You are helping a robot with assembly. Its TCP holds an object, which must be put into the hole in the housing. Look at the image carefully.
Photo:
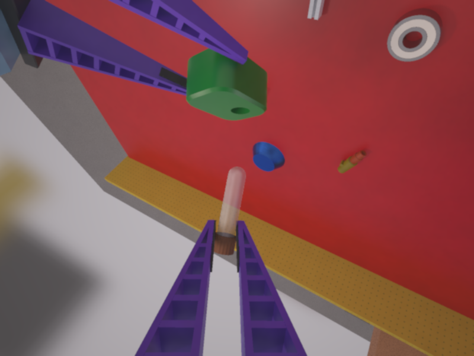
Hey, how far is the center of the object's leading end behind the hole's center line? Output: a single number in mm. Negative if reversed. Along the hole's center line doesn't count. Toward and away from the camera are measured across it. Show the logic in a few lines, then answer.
Tip at (238, 167), hole at (240, 110)
Gap along the axis ≈ 28.2 mm
Pushed straight in, it lands at (240, 106)
Its miss has a component of 4.1 px toward the viewer
Scale that way ≈ 0.77 px/mm
Offset = 4.1 / 0.77 = 5.3 mm
=> -5.3
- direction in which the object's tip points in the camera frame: [0.19, -0.98, 0.02]
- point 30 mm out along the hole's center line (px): (238, 172)
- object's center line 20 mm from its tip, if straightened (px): (237, 211)
